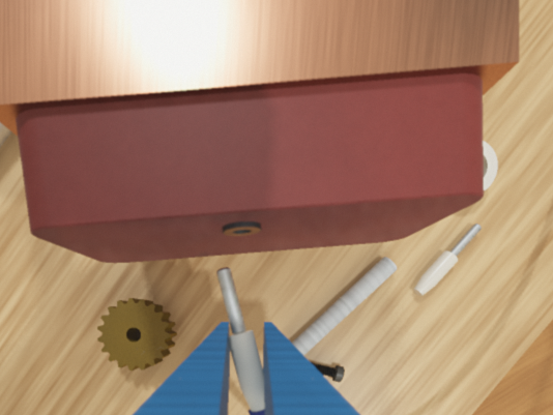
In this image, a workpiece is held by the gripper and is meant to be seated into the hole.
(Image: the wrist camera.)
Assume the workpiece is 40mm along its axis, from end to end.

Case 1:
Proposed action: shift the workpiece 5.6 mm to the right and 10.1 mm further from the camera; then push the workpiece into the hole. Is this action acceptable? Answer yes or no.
No. That move goes the wrong way. Tilt the workpiece's back end 10° to the left, pivoting on its tip. Move the workpiece 5.6 mm to the right and 10.1 mm nearer to the camera. Then slide it straight in.
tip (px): [222, 268]
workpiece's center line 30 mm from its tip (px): [250, 375]
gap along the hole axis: 7.1 mm
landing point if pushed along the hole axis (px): [220, 241]
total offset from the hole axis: 11.5 mm
